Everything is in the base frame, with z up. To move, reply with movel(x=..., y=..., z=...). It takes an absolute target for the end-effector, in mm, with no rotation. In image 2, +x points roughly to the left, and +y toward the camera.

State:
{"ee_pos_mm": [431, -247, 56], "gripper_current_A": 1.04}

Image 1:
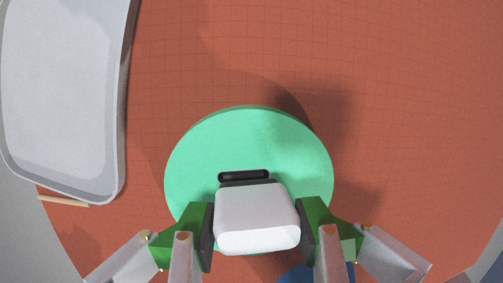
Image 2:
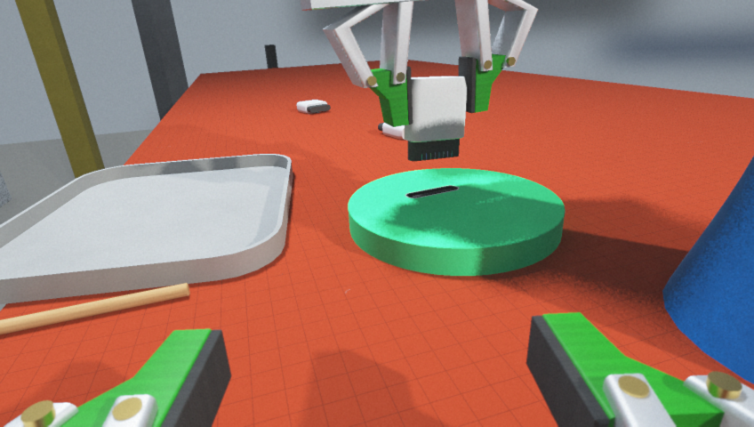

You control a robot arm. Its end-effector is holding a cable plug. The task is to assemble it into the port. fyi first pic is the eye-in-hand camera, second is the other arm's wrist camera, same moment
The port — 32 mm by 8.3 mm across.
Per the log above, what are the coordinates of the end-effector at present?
[431, -247, 56]
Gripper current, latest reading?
1.04 A
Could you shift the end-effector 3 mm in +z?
movel(x=431, y=-247, z=59)
